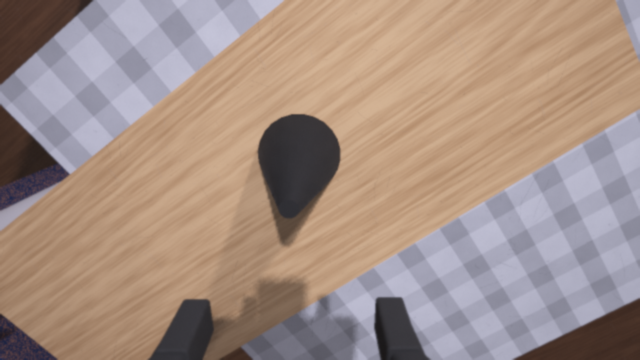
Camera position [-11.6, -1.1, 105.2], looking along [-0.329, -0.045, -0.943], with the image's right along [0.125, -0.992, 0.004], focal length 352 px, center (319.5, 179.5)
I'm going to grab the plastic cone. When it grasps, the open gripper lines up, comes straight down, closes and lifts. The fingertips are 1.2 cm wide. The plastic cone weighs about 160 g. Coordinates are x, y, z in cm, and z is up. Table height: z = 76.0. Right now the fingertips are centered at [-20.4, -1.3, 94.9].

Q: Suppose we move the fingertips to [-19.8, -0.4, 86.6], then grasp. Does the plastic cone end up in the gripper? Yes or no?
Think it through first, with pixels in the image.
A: Open fingertips: [237, 205] and [338, 204]
Their height above the table: 10.6 cm
Way in: clear.
The fingers overlap it by 0.6 cm from their tips.
Width at the pads: 1.4 cm
Once gripped, the pads press on it about 15° from head-on.
Weight: about 160 g
Center of mass: [297, 166], 0.0 cm horizontally from the middle of where it's gripped
The pads can hold that.
Answer: Yes
